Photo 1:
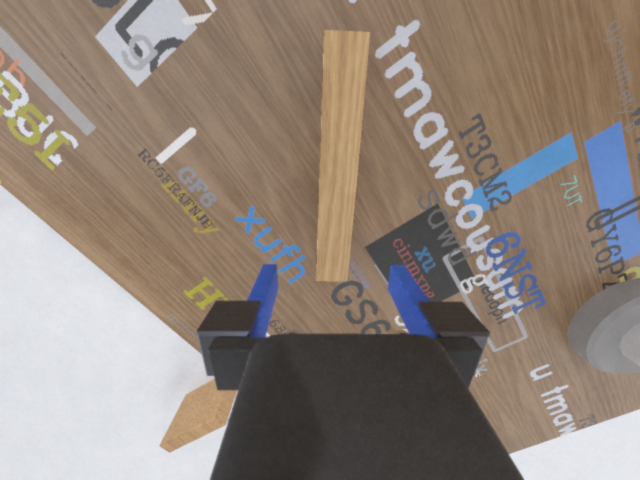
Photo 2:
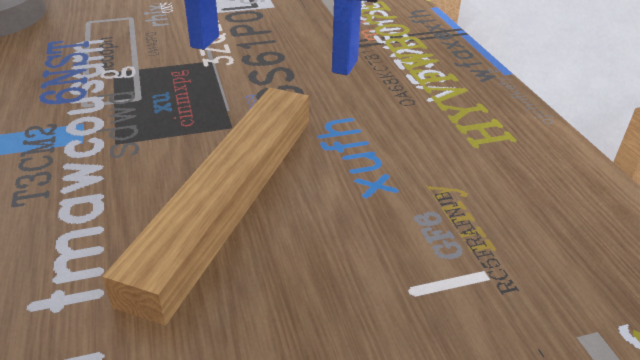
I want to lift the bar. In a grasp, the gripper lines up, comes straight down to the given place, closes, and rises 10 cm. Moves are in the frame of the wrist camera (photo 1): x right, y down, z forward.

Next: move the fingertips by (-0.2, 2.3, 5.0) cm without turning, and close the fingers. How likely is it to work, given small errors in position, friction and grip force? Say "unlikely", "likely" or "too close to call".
unlikely

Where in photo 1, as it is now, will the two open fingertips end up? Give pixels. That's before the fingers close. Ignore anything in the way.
(287, 295) and (368, 296)

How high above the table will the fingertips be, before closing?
1.3 cm
